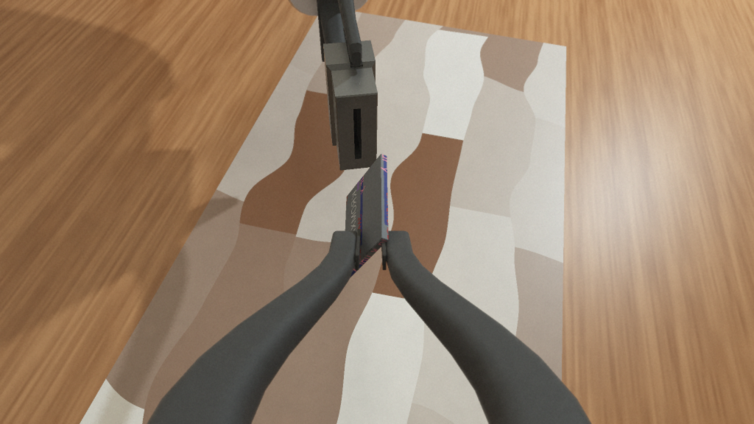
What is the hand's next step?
Swing the gripped card's rear end 8 degrees right, pivoting on its leading end. Twist it 28 degrees counterclockwise, as seen from its rear end. Move the gripped card 2.3 mm away from the camera. Then slide it straight in.

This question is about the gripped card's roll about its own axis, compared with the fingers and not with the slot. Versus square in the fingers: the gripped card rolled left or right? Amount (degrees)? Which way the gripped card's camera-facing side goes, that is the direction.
Right, 28 degrees
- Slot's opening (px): [357, 135]
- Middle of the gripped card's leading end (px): [365, 176]
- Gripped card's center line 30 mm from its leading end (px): [364, 254]
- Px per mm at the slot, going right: 2.8
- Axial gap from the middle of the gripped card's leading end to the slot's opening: 21.9 mm
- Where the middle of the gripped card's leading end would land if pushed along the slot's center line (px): [357, 130]
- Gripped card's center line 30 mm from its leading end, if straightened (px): [379, 253]
